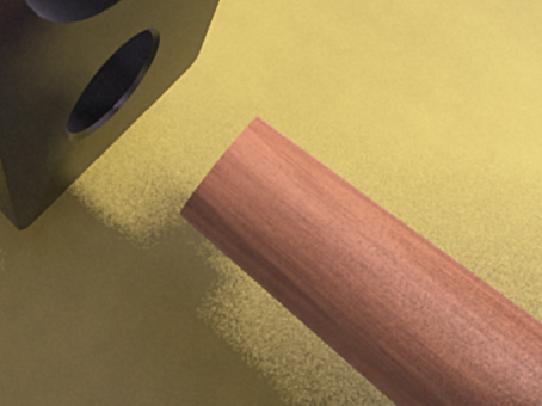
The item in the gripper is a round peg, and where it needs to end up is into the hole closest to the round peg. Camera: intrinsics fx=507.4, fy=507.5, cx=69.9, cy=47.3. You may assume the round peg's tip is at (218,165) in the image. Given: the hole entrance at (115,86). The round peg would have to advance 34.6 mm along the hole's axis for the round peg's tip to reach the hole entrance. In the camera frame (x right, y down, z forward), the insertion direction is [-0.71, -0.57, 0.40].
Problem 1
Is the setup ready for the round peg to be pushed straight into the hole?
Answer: Yes. It's lined up and straight, so push it straight in.
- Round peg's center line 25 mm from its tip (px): (307,237)
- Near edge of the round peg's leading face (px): (215,162)
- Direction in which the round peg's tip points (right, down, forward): [-0.71, -0.57, 0.40]
